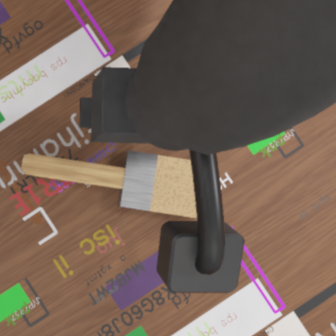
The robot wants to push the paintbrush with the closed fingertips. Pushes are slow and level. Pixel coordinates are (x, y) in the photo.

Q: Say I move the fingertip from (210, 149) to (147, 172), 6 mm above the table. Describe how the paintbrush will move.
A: It slides, and turns clockwise by about 10° (seen from above).
